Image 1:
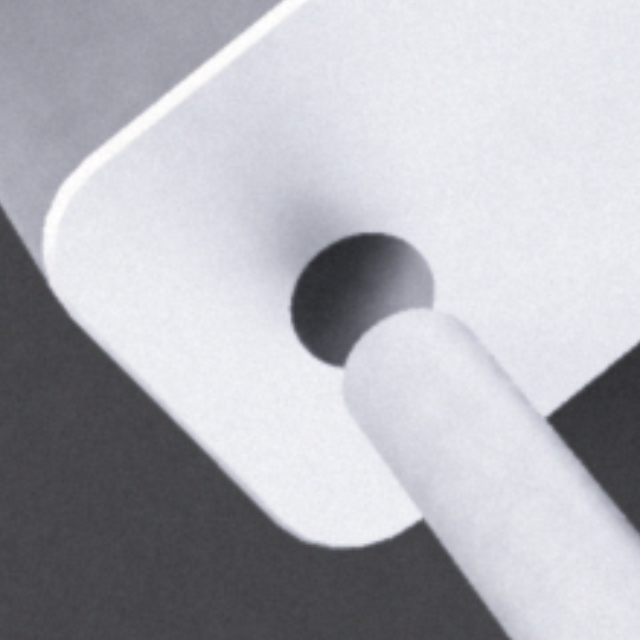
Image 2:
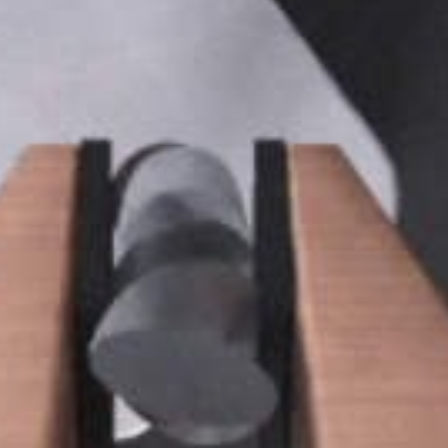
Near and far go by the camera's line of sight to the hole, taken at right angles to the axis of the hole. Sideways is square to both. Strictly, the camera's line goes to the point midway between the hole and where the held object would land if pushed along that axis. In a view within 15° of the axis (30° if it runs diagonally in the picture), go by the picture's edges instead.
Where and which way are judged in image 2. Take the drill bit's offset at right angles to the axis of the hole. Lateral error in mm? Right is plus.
1.1 mm
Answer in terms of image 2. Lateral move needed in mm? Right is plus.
-1.1 mm
